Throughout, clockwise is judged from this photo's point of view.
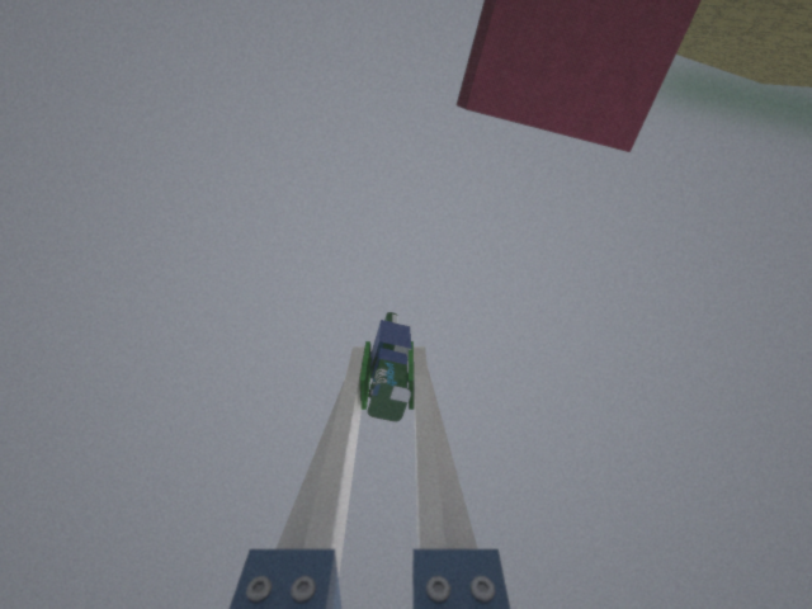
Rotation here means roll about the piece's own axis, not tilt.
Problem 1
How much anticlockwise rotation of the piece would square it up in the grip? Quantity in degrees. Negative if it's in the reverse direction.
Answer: 16
